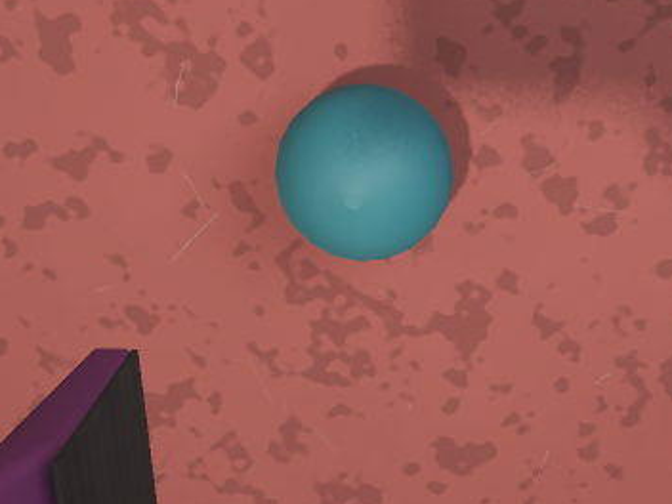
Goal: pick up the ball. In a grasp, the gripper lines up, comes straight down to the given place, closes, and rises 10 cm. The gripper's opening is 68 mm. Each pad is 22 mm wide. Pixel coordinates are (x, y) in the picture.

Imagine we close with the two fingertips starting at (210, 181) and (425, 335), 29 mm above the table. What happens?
It slips out as the fingers close.
